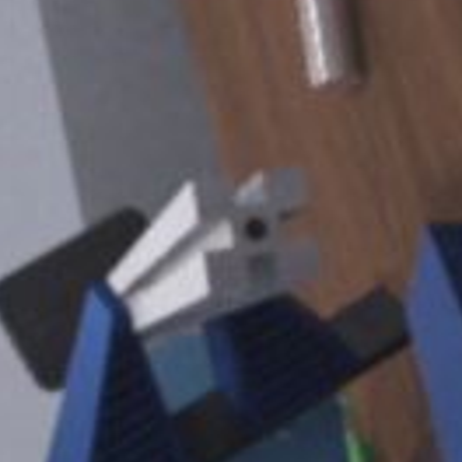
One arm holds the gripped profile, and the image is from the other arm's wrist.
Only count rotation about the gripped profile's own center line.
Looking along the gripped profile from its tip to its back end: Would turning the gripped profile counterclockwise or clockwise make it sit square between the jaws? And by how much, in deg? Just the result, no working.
counterclockwise, 22.2 deg
